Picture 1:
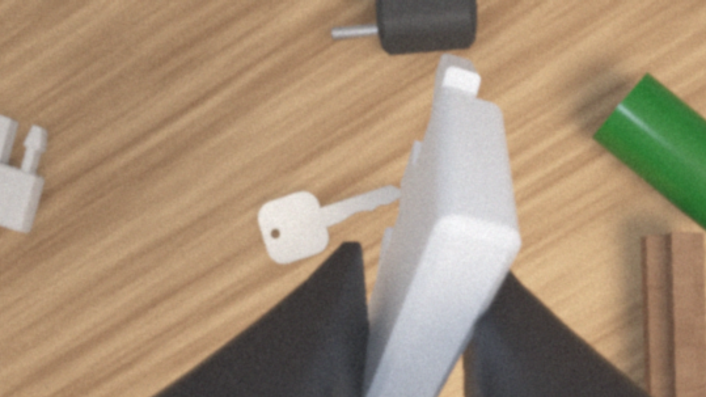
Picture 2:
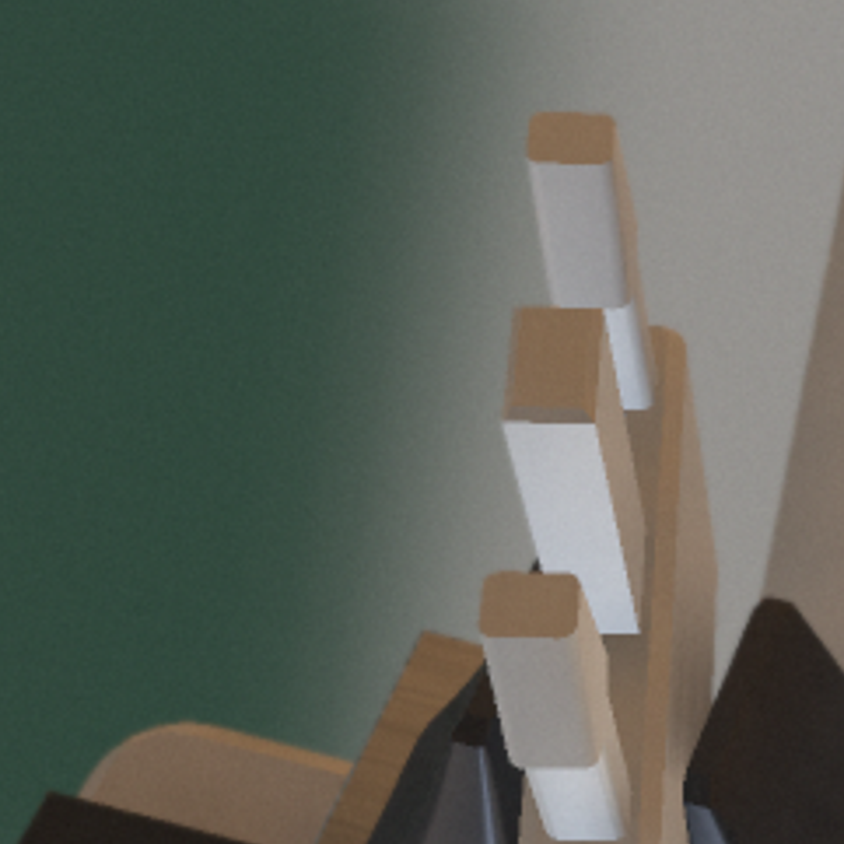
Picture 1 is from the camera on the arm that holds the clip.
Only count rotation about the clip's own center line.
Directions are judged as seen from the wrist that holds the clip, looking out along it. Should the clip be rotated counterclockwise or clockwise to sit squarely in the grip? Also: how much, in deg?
17° counterclockwise
